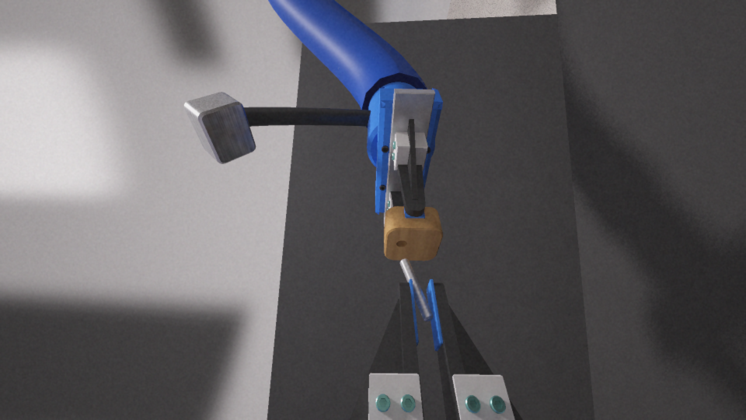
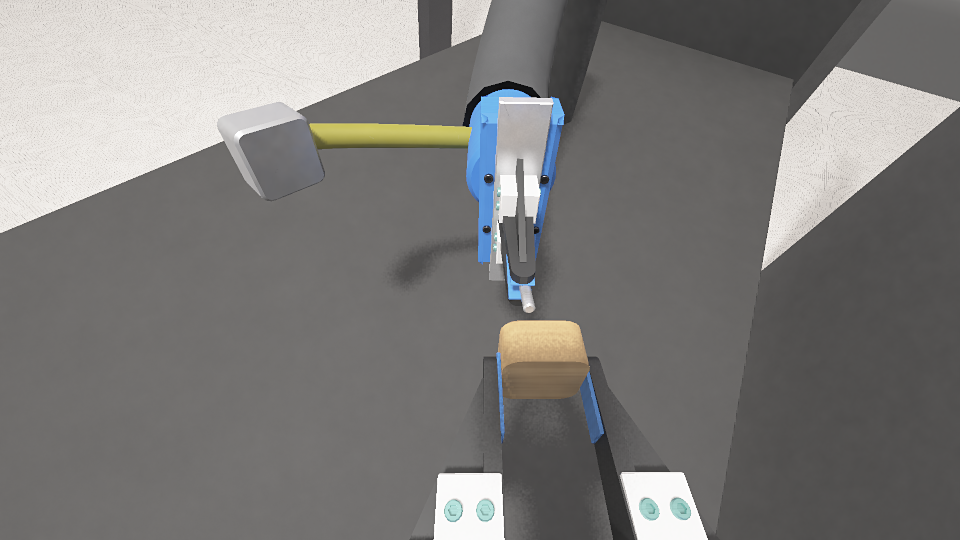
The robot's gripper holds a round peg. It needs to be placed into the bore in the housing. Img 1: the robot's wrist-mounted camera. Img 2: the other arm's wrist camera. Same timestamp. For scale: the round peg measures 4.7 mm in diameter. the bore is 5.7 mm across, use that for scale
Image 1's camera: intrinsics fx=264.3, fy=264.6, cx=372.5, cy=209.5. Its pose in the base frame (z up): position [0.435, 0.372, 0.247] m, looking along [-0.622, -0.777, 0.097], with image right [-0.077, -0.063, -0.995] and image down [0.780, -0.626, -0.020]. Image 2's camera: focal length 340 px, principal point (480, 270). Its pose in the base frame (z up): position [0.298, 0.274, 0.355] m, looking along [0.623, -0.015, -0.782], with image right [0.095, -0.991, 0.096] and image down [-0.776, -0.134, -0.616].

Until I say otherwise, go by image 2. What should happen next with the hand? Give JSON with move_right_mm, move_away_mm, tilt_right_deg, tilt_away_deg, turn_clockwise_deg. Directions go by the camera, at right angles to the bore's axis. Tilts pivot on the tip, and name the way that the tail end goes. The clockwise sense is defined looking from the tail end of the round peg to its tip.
{"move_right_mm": 0.3, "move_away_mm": -0.2, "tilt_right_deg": 3, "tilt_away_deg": -16, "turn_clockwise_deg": 0}
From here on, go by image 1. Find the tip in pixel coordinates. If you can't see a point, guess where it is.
(403, 260)
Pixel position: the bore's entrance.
(401, 243)
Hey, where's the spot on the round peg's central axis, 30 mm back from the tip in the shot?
(428, 317)
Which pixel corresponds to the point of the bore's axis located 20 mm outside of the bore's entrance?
(404, 277)
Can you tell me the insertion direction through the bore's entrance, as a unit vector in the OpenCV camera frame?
[0.01, -0.71, 0.70]
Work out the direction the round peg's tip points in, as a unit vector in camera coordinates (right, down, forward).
[-0.28, -0.69, 0.66]
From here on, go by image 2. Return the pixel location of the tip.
(529, 309)
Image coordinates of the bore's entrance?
(533, 332)
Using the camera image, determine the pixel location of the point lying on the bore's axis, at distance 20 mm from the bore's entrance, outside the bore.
(527, 290)
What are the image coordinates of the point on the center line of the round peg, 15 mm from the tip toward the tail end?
(524, 287)
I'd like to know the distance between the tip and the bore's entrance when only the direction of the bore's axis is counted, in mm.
10.7 mm
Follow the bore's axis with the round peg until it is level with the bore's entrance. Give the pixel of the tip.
(532, 333)
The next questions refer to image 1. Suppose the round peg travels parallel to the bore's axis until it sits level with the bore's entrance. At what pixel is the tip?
(402, 243)
